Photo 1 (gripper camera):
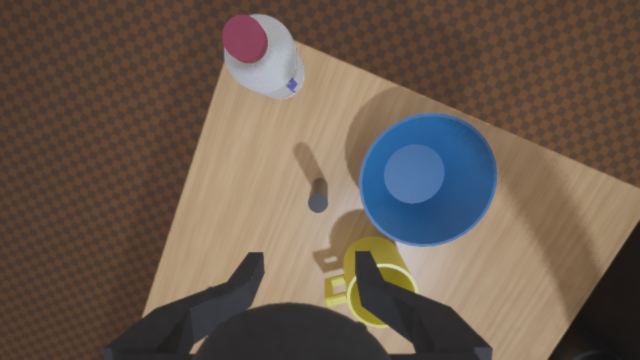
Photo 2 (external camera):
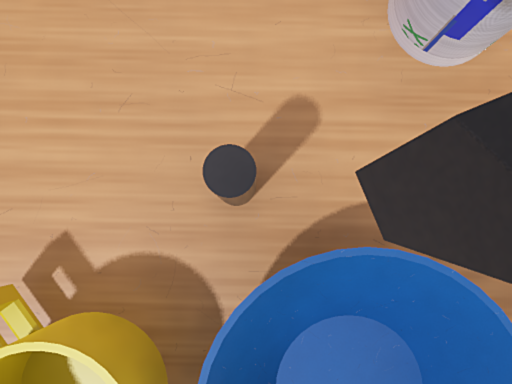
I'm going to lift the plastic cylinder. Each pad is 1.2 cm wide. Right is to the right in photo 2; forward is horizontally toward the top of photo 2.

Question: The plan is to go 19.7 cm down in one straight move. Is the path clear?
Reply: Yes
